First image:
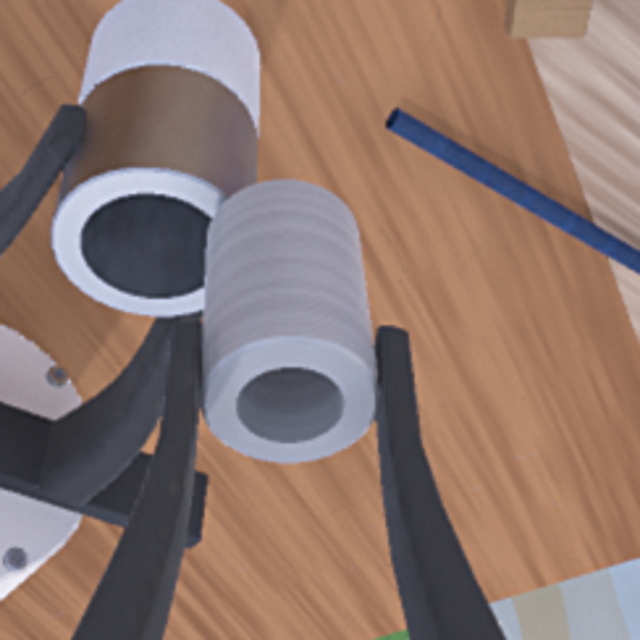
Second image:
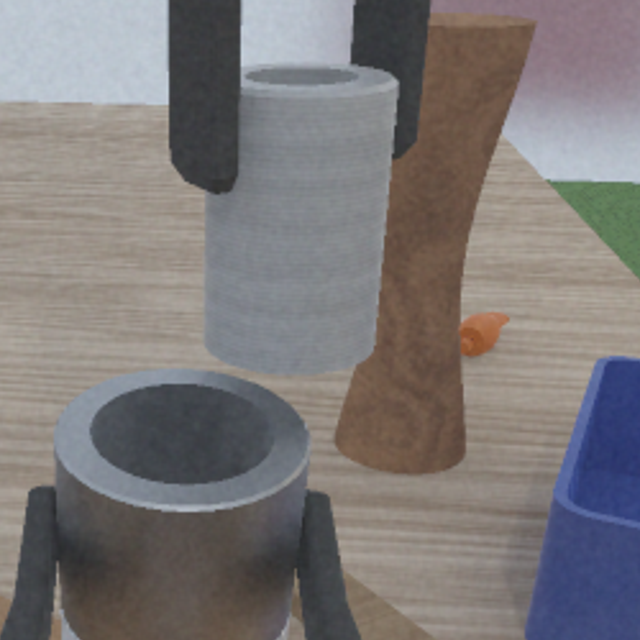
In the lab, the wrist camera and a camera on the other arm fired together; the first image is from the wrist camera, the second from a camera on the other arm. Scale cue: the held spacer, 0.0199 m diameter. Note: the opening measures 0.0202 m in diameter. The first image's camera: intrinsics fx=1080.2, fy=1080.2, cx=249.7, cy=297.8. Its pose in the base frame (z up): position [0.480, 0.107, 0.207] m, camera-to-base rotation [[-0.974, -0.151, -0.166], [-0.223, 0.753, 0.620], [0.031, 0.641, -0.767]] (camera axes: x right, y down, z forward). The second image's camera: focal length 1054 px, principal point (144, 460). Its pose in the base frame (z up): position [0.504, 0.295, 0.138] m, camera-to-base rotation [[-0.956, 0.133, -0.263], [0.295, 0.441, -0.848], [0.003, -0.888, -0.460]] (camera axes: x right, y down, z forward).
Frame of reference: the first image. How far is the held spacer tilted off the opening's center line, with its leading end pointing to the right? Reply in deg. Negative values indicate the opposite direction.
-1
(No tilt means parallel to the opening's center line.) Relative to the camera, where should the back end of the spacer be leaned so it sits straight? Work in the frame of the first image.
Away from the camera
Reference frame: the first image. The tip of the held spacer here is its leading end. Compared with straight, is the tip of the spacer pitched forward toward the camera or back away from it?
The tip is pitched back away from the camera.
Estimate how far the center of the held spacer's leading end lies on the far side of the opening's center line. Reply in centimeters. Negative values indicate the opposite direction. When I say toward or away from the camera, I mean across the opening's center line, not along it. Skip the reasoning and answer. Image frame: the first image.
-0.65
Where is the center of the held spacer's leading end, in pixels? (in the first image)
(282, 242)
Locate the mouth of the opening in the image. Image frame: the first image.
(153, 248)
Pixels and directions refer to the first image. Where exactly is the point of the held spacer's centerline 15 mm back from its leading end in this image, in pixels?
(286, 318)
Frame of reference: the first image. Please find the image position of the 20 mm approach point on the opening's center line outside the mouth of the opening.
(139, 359)
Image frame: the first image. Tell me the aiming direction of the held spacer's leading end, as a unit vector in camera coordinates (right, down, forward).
[0.00, -0.65, 0.76]
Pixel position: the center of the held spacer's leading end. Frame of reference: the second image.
(287, 340)
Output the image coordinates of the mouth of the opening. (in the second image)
(182, 430)
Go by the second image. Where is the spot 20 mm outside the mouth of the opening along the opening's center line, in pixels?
(189, 260)
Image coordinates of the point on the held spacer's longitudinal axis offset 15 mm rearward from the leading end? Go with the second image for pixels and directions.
(294, 214)
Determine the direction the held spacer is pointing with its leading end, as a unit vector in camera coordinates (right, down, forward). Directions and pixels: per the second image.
[0.02, 0.88, 0.48]
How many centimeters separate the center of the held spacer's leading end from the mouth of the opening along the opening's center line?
0.40 cm
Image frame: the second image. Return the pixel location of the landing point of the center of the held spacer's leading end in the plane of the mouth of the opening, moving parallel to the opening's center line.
(284, 370)
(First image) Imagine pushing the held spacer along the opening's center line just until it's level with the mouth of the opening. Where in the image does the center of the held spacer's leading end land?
(282, 222)
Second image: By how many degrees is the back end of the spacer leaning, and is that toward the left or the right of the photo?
2°, toward the left.
